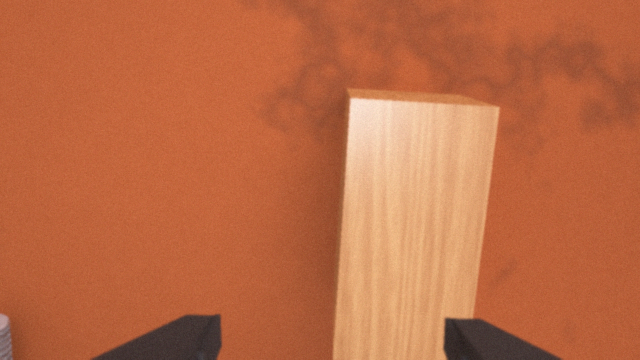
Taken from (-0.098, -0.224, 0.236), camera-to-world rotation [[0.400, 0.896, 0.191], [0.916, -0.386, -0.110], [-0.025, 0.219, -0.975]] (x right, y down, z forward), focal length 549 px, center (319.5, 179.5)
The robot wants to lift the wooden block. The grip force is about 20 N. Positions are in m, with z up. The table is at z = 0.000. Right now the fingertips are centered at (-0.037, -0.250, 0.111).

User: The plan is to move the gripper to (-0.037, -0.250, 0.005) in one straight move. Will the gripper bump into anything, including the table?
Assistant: Yes.
